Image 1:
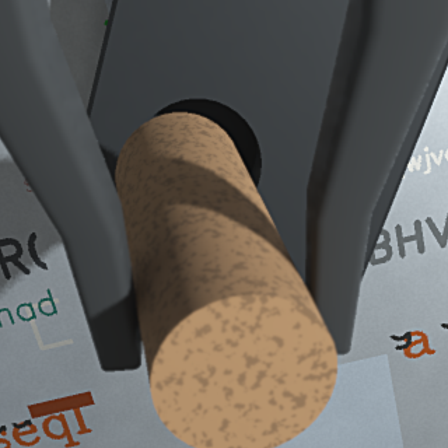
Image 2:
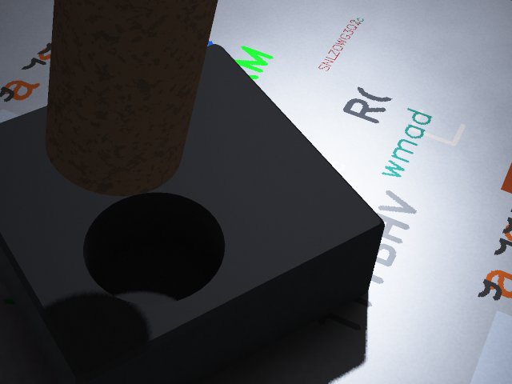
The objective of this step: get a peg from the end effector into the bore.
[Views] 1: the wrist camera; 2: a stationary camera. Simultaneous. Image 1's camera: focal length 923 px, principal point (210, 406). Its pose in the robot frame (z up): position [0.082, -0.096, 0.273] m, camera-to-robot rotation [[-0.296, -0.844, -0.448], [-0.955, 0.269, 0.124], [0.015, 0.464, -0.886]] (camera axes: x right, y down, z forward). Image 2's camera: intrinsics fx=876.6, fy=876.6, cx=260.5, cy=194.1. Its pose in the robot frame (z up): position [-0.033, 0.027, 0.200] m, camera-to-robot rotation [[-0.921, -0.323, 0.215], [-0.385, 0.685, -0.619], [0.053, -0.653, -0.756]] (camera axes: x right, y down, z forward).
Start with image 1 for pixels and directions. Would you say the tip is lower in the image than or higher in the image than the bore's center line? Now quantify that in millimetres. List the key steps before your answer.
Tip at (178, 175), bore at (197, 165)
Gap along the axis ≈ 32.8 mm
Pushed straight in, it lands at (180, 143)
Its miss has a component of 21.6 px up in the image
Scale that way ≈ 4.03 px/mm
Offset = 21.6 / 4.03 = 5.4 mm
So: 5.4 mm higher
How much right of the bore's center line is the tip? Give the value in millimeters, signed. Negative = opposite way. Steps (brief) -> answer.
Tip at (178, 175), bore at (197, 165)
Gap along the axis ≈ 32.8 mm
Pushed straight in, it lands at (180, 143)
Its miss has a component of 16.6 px left
Scale that way ≈ 3.98 px/mm
Offset = 16.6 / 3.98 = 4.2 mm
So: -4.2
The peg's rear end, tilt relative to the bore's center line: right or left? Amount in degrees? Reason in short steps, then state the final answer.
Tip at (178, 175)
50 mm back along its center line: (211, 277)
If it were straight, that would be at (174, 247)
The difference has a component of 37.3 px right
At about 5.8 px/mm, that's 37.3 / 5.8 = 6.4 mm
Its rear end leans asin(6.4 / 50) = 7° that way, so its tip points left
So: 7 deg right
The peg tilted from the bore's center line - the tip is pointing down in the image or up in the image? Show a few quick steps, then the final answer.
Tip at (178, 175)
50 mm back along its center line: (211, 277)
If it were straight, that would be at (174, 247)
The difference has a component of 32.1 px down in the image
At about 5.55 px/mm, that's 32.1 / 5.55 = 5.8 mm
Its rear end leans asin(5.8 / 50) = 7° that way, so its tip points up in the image
So: Up
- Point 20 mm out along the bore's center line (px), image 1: (197, 185)
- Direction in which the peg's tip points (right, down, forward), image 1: [-0.14, -0.56, 0.82]
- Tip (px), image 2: (114, 144)
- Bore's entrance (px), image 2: (154, 245)
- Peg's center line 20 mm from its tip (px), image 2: (125, 70)
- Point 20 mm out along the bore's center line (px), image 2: (150, 188)
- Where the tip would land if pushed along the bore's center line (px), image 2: (125, 243)
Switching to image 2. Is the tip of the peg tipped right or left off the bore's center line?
Left
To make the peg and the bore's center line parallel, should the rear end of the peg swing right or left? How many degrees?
10 deg left
